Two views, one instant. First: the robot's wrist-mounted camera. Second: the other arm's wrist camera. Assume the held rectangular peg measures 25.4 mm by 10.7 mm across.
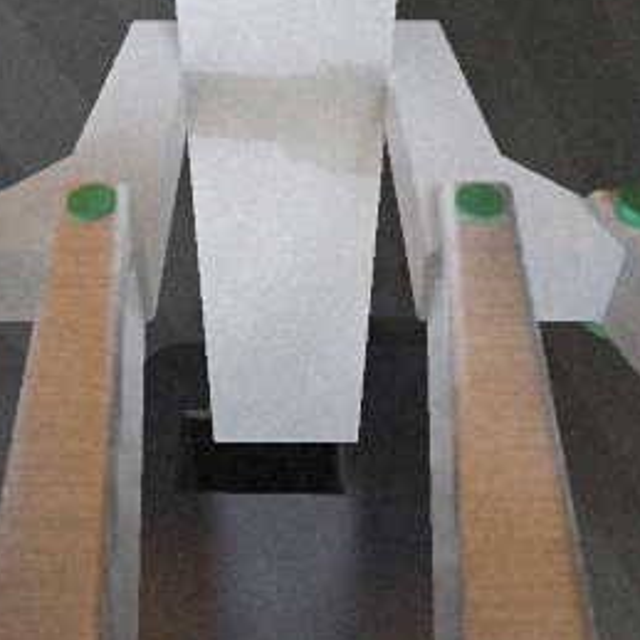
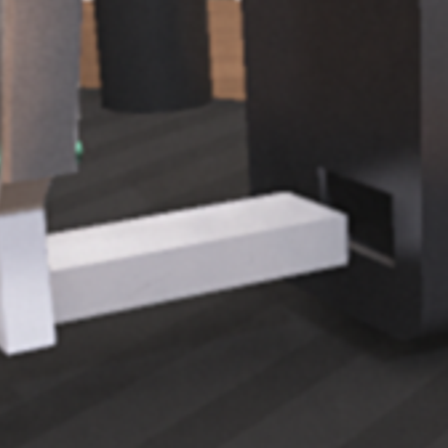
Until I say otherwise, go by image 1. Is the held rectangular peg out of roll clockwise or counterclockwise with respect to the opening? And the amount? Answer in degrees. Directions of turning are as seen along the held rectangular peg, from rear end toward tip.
0.8 degrees counterclockwise
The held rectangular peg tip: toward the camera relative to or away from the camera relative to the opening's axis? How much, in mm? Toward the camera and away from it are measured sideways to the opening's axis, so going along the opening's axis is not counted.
2 mm away
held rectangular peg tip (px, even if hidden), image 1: (286, 419)
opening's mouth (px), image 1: (261, 450)
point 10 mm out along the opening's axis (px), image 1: (260, 419)
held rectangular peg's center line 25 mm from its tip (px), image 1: (286, 330)
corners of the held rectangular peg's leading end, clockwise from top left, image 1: (225, 398), (347, 398), (350, 440), (222, 440)
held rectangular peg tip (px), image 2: (320, 226)
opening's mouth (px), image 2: (355, 215)
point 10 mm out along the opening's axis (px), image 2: (316, 222)
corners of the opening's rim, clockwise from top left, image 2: (321, 171), (391, 197), (391, 262), (323, 231)
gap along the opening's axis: 6 mm
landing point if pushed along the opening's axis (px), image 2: (345, 221)
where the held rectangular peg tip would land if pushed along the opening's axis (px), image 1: (286, 439)
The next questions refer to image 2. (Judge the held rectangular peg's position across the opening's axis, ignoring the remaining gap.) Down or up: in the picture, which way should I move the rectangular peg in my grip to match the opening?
up
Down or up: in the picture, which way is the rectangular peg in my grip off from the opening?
down
